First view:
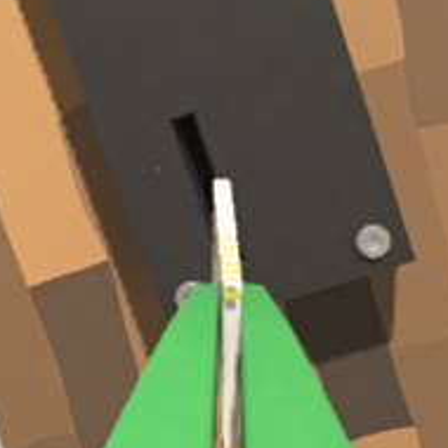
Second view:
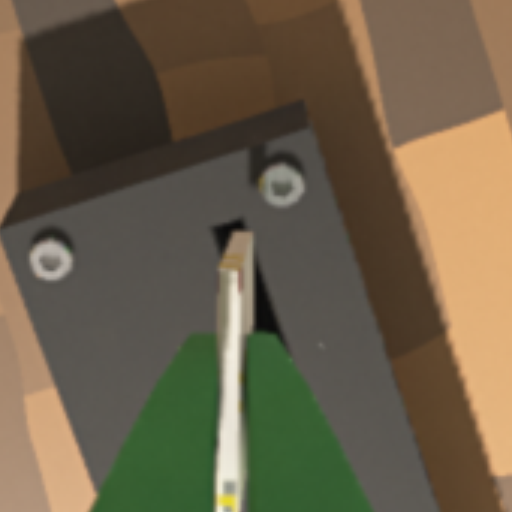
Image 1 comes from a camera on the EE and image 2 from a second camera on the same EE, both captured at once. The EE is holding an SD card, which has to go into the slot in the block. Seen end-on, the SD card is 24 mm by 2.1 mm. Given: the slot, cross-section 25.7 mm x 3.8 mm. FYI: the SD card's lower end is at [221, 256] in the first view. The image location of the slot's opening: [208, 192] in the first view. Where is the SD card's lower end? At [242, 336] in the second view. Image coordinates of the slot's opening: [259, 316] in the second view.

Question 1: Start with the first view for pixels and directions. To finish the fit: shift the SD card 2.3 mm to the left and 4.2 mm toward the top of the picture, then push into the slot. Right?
No. Swing the SD card's back end 2.9° to the left and 8.5° toward the top of the picture, pivoting on its leading end. Roll it 18.8° anticlockwise, as seen from its back end. Then make that move, and slide it straight in.

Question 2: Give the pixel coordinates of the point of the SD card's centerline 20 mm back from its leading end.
[227, 322]

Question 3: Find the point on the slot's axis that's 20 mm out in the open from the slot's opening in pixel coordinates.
[205, 227]

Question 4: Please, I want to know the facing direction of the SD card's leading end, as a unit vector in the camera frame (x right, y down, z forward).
[0.02, -0.37, 0.93]

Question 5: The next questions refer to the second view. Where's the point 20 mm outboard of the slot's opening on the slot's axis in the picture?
[262, 369]

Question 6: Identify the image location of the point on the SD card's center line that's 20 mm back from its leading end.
[234, 370]

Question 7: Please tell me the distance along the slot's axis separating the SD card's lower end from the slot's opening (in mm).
20.6

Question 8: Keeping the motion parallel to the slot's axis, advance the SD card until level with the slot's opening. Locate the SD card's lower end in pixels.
[242, 284]

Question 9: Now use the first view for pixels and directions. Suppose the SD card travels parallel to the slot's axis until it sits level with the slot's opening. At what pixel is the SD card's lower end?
[221, 218]

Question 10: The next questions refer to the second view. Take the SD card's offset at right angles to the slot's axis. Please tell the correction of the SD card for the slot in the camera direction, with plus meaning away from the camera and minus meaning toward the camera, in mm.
+4.3 mm

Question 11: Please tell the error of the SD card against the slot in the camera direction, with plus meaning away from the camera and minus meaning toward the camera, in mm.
-4.3 mm
